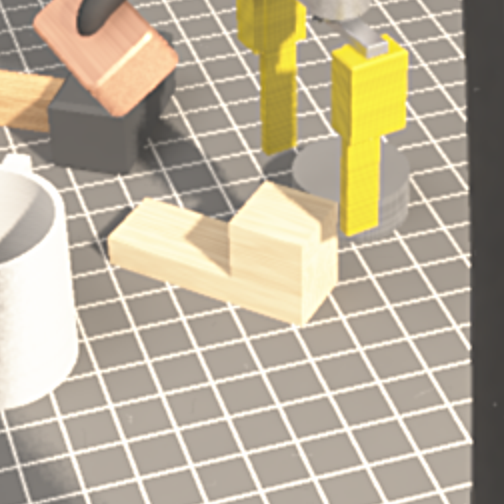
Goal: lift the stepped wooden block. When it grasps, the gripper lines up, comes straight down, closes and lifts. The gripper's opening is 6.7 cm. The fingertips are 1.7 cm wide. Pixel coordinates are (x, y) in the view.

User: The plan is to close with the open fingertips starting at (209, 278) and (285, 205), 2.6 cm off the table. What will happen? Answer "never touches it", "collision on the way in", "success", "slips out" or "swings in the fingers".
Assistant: success
